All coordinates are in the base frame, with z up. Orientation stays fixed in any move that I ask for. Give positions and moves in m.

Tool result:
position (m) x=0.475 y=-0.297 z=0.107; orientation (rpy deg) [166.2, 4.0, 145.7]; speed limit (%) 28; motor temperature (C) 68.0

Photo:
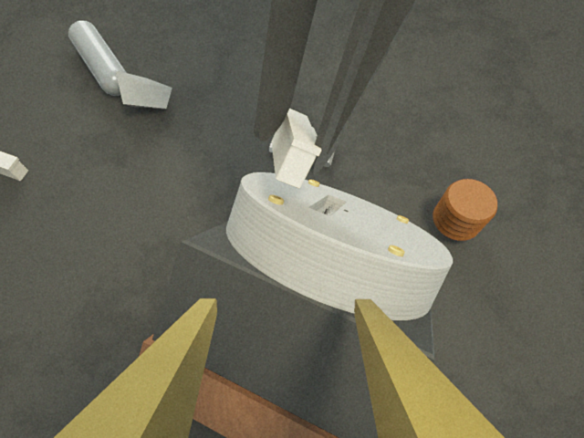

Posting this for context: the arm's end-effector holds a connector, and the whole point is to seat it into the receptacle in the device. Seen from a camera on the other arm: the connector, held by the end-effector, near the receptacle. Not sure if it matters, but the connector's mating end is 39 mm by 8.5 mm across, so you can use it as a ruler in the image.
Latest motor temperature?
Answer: 68.0 C

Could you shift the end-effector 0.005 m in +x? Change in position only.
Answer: x=0.005 y=0.000 z=0.000
